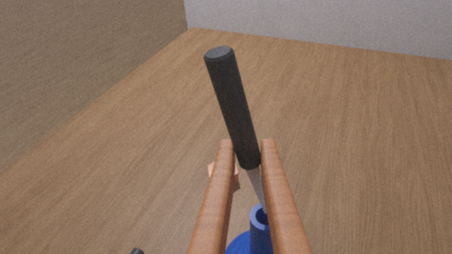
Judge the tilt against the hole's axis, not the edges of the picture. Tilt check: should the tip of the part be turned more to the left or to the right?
left

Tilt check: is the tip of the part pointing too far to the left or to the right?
right
